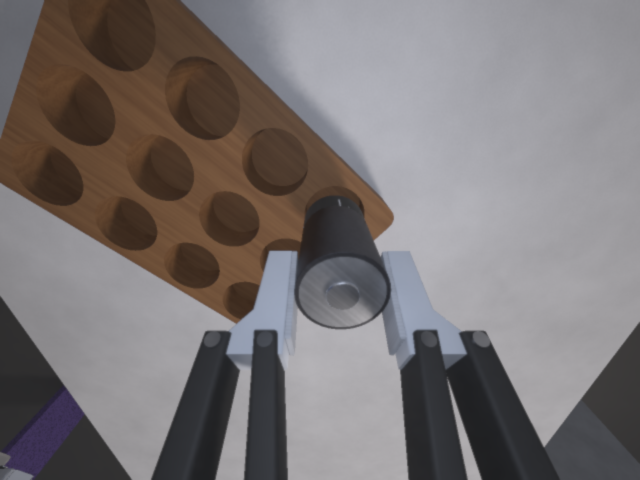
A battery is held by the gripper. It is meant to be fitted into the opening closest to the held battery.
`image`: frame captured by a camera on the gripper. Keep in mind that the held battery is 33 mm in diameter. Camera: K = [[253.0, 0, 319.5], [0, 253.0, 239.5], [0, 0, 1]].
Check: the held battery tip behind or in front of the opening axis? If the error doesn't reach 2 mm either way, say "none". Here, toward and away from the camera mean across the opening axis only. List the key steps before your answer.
Tip at (333, 223), opening at (334, 215)
Gap along the axis ≈ 11.2 mm
Pushed straight in, it lands at (332, 216)
Its miss has a component of 0.5 px away from the viewer
Scale that way ≈ 1.57 px/mm
Offset = 0.5 / 1.57 = 0.3 mm
Final answer: none
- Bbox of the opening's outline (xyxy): [304, 186, 364, 242]
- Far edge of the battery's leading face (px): (337, 249)
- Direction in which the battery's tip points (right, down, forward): [0.00, -0.45, 0.89]
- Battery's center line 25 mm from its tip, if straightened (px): (336, 245)
